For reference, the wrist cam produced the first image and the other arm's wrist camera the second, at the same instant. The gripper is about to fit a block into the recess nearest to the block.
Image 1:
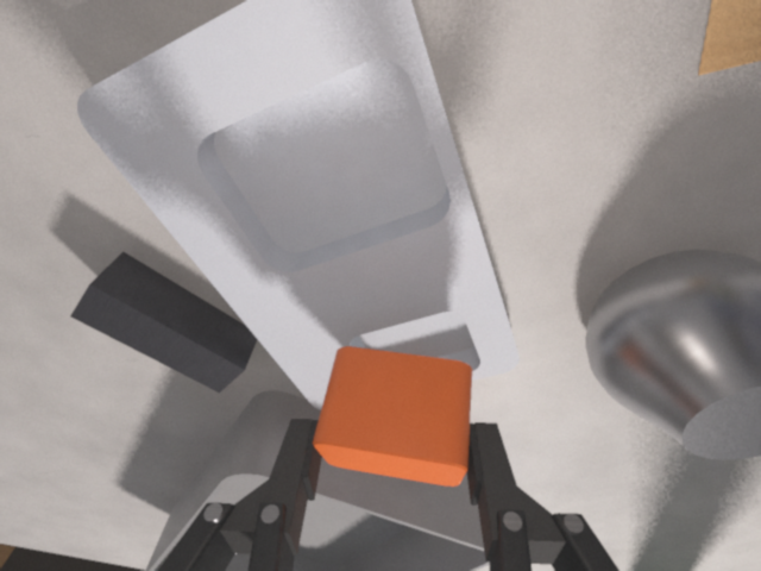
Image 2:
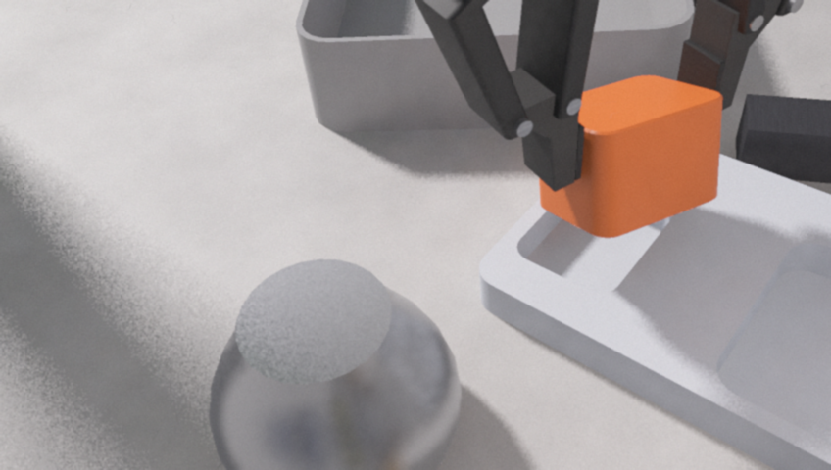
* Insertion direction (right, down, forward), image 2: [0.09, 0.69, 0.72]
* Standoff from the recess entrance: 16.4 mm
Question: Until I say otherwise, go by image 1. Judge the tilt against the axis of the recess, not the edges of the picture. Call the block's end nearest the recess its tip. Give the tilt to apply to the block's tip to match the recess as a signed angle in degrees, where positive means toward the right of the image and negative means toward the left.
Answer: -8°
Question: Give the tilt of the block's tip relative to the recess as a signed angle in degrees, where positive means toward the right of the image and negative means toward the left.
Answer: +8°
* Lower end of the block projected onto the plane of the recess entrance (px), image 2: [622, 237]
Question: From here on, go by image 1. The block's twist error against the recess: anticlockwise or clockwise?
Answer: The twist error is clockwise.
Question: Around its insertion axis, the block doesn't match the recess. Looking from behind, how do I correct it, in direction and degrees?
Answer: Counter-clockwise by 21°
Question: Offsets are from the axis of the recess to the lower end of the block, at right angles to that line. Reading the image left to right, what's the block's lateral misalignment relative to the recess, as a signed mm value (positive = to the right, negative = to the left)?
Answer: -4.6 mm
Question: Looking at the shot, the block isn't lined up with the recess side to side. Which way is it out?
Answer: Left
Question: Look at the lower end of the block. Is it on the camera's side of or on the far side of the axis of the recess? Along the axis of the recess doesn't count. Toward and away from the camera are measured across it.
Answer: Camera's side
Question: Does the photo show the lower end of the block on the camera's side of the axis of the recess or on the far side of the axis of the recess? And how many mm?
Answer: Camera's side, 7.9 mm
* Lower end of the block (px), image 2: [627, 200]
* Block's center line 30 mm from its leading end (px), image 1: [390, 460]
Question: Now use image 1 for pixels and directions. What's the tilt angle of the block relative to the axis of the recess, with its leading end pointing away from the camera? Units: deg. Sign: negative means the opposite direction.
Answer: -18
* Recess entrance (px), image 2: [595, 229]
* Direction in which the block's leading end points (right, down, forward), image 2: [0.12, 0.89, 0.44]
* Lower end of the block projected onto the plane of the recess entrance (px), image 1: [404, 340]
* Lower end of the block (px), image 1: [403, 373]
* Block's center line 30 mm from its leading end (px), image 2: [627, 107]
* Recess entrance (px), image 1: [415, 354]
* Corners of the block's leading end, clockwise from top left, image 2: [535, 204], [645, 166], [723, 196], [605, 241]
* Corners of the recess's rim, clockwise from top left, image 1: [344, 339], [460, 307], [484, 369], [379, 393]
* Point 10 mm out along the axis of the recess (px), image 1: [416, 373]
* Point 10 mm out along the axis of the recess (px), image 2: [597, 207]
